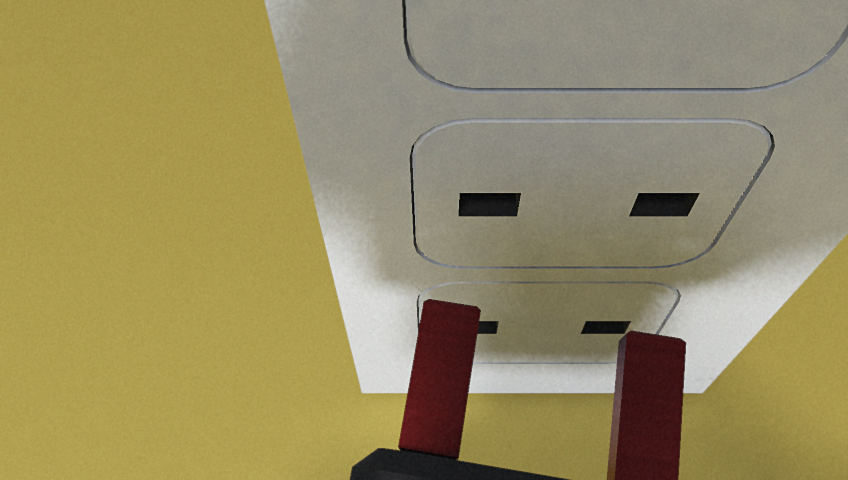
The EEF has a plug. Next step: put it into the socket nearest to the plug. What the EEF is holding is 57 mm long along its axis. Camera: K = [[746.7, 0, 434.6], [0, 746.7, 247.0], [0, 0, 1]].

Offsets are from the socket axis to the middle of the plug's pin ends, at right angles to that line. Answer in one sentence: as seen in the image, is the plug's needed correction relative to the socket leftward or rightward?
Its needed correction is rightward.

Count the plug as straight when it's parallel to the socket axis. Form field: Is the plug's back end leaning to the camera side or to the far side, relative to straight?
The back end leans 9° to the far side.

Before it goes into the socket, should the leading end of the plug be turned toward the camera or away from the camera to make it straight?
away

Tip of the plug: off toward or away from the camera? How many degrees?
Toward, 9°

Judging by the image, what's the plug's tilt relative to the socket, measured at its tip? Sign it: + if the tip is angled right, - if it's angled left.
11°

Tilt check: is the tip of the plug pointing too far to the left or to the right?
right

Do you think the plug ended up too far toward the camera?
Yes

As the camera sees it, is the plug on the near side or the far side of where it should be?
the near side
